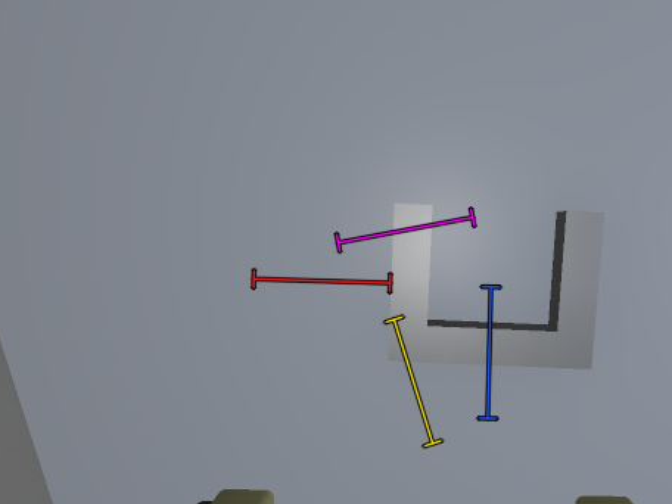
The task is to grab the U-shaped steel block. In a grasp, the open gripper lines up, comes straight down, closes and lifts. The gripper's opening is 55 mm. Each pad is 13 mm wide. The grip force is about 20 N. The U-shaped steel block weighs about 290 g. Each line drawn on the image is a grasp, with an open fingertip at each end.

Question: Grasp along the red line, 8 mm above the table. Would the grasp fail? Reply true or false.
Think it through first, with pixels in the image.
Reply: Open fingertips: (253, 278) and (390, 283)
Way in: a finger hits the U-shaped steel block at (414, 267).
Answer: true
